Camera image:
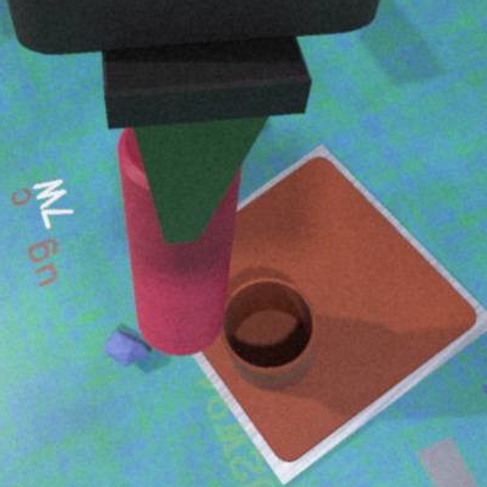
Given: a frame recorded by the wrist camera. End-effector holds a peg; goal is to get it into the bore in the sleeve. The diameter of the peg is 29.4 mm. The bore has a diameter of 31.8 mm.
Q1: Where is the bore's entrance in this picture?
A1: (267, 323)

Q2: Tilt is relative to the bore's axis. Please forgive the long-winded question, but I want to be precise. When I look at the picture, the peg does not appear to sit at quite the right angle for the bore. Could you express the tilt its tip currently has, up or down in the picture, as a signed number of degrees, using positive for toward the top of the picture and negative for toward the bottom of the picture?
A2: -13.0°

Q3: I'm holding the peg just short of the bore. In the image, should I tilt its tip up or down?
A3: Up

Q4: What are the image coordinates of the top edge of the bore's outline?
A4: (264, 281)

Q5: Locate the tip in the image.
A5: (180, 318)

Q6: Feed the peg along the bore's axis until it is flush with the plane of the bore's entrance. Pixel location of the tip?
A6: (187, 330)

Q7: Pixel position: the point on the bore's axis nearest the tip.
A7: (265, 311)

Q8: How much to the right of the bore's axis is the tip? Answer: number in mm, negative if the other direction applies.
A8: -28.9

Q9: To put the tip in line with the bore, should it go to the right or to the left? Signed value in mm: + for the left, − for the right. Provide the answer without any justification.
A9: -28.9

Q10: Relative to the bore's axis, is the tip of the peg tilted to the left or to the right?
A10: left

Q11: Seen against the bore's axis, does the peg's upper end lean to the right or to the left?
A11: right

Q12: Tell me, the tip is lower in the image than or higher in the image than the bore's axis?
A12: lower

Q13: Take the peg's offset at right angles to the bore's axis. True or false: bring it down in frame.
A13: False

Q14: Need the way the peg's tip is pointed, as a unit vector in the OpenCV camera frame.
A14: [0.02, 0.59, 0.81]
